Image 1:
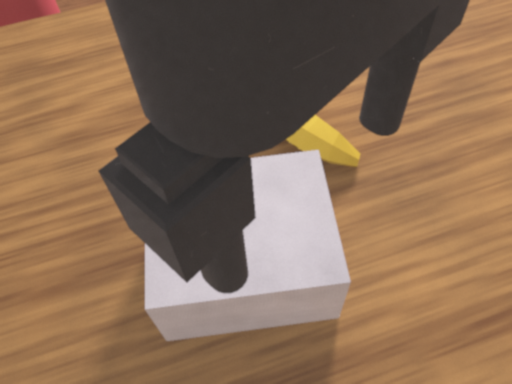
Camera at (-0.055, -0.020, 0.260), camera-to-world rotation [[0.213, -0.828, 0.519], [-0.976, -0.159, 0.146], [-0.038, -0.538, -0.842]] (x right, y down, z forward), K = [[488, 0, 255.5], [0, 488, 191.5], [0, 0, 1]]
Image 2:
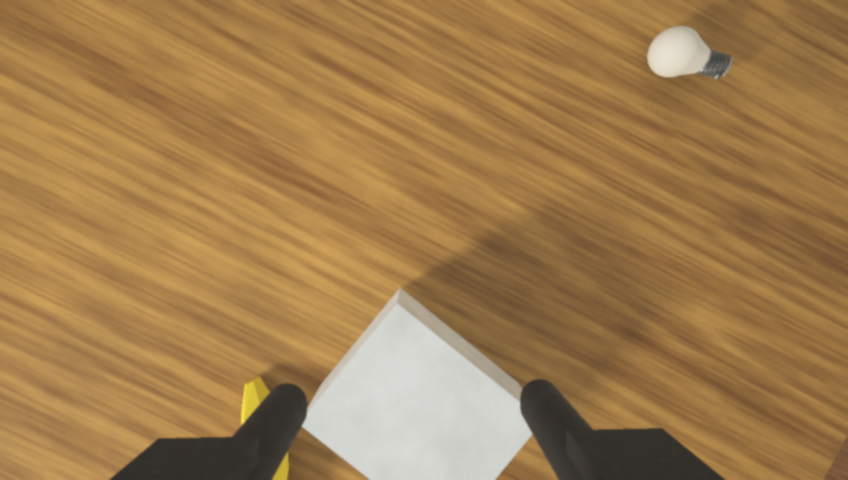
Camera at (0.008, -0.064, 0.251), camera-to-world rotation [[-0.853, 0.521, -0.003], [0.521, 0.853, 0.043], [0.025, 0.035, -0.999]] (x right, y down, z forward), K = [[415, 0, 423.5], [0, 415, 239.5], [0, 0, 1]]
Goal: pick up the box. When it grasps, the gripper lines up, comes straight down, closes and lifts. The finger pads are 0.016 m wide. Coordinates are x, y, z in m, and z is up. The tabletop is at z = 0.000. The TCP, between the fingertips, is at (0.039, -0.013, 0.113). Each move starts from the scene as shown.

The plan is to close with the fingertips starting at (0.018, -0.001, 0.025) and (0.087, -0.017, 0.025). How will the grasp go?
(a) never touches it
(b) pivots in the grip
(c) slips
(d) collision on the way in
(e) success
d

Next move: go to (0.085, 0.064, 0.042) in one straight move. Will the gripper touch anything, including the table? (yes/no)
no

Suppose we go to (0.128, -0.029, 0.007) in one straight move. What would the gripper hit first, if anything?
The box

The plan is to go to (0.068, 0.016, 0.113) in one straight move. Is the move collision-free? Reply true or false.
true

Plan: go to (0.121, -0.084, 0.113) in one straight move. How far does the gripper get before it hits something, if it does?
All the way
